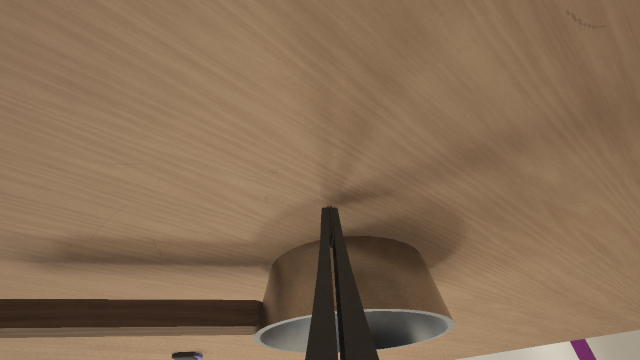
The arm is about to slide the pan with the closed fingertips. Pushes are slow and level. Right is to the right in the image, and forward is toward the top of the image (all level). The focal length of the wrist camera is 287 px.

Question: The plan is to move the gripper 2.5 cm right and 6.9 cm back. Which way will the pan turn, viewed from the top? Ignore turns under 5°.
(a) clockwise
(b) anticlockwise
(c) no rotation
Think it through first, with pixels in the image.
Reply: The push goes from (328, 212) to (365, 269).
In the image, it goes mostly down.
The center of mass is at (327, 294). Projected to the push's height, it's at (326, 279).
The push's line passes right of the center of mass.
Pushing down, right of the center of mass, turns it clockwise.
Answer: a

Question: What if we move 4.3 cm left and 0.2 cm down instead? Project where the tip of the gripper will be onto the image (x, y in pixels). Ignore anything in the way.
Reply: (234, 211)

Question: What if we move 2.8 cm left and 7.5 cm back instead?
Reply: (283, 276)

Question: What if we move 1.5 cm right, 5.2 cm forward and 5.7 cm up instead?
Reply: (432, 312)
